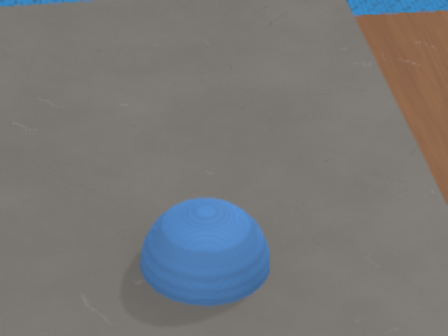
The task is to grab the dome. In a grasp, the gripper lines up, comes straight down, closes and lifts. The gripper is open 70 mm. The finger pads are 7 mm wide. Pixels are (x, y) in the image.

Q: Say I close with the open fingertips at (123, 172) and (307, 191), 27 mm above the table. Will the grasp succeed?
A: No.
